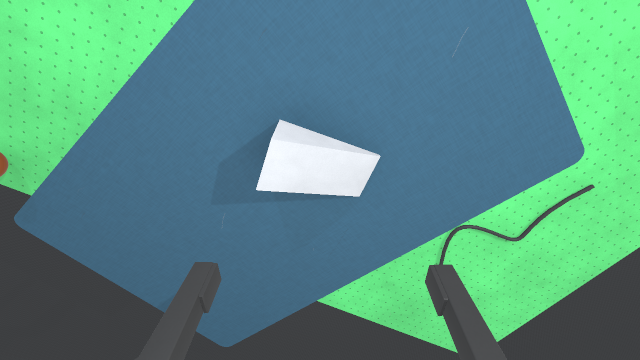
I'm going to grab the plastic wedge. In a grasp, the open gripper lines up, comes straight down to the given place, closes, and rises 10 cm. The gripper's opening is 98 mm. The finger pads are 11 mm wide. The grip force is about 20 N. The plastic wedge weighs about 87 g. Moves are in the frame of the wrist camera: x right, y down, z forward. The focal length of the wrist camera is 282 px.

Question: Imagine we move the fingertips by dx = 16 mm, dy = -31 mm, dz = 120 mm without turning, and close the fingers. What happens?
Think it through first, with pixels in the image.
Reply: Open fingertips: (284, 193) and (393, 194)
Their height above the table: 13 mm
Way in: clear.
The fingers overlap it by 8 mm from their tips.
They meet a corner or a slope.
That's too steep for friction to hold.
Answer: It slips out as the fingers close.
